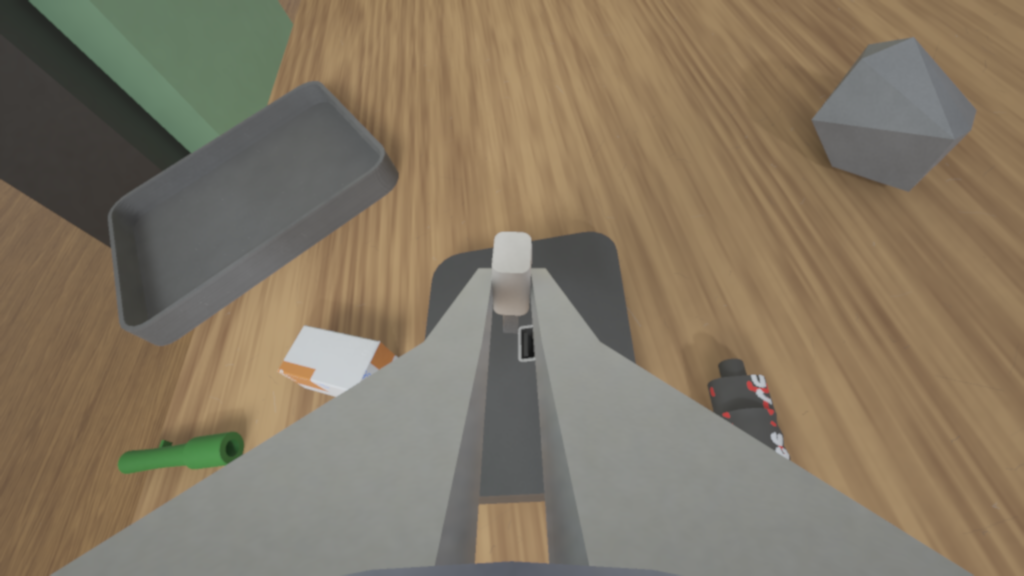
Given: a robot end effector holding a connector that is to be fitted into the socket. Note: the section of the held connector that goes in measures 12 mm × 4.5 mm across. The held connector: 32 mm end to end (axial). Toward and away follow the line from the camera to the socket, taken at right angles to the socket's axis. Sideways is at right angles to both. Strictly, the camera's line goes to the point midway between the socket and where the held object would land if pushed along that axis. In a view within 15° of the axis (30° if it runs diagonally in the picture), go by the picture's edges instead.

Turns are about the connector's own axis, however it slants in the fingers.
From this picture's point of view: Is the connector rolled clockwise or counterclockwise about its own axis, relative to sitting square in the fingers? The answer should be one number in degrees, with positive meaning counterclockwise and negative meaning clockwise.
-3

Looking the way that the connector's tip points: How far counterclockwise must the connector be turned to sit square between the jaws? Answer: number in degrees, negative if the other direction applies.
+3

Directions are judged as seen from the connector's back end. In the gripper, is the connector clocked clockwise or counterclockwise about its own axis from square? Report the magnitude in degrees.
3° clockwise
